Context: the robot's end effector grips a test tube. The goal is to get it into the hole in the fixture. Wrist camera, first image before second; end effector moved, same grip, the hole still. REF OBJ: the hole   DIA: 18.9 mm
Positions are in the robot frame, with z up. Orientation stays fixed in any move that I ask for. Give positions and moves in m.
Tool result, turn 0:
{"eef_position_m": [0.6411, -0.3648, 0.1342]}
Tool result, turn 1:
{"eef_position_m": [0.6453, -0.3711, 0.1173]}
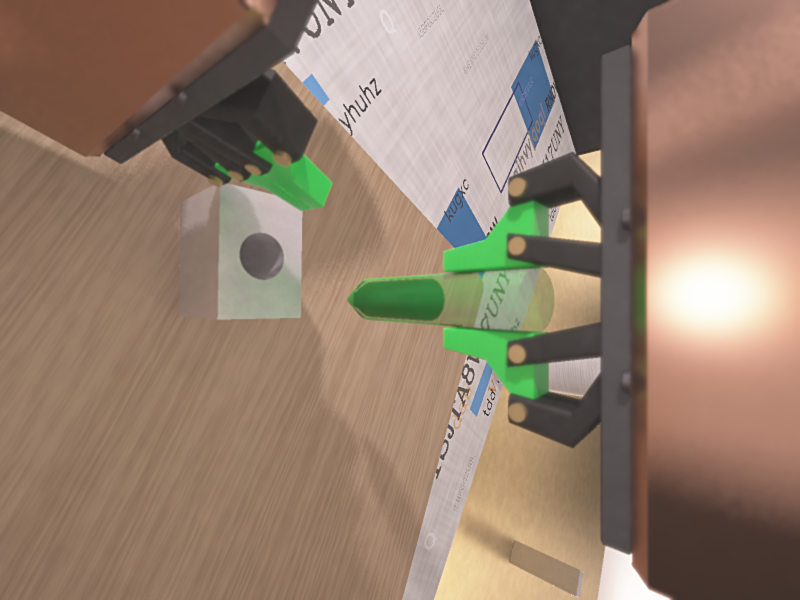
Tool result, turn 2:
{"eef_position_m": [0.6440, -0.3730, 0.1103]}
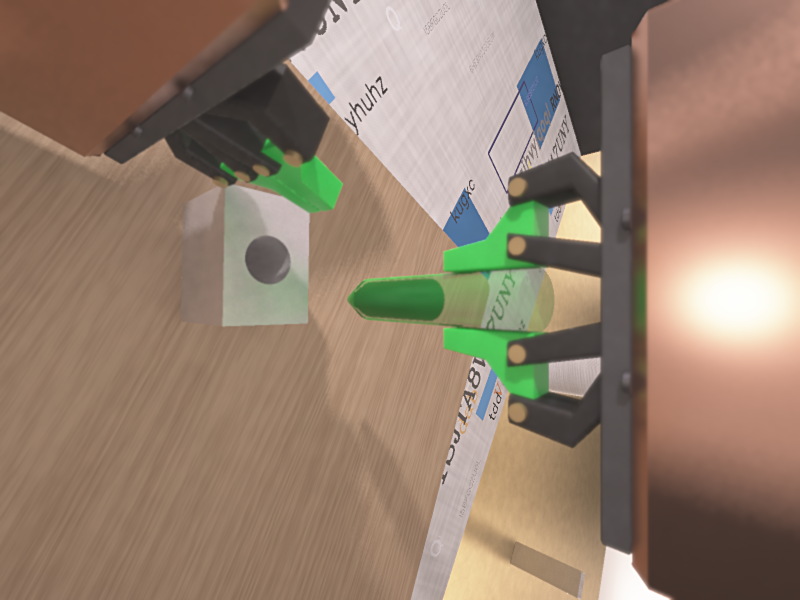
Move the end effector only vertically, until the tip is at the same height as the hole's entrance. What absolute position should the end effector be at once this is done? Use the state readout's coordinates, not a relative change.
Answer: [0.6440, -0.3730, 0.1068]
